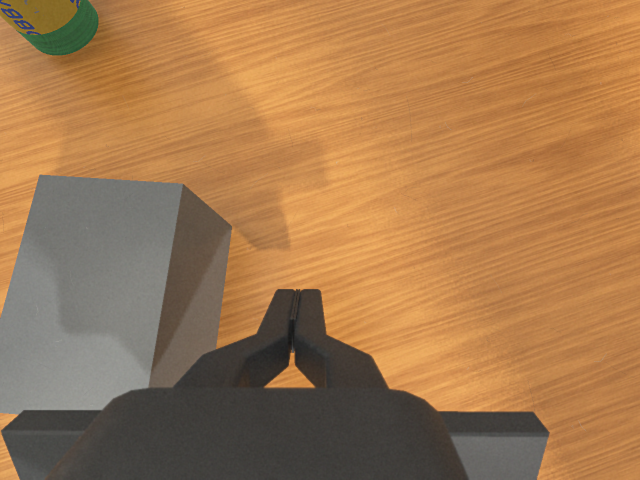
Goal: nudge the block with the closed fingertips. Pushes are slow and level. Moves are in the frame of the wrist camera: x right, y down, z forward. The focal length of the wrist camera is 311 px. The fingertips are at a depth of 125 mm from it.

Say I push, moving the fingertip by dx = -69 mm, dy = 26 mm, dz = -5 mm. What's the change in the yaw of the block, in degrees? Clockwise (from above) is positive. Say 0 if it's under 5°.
44
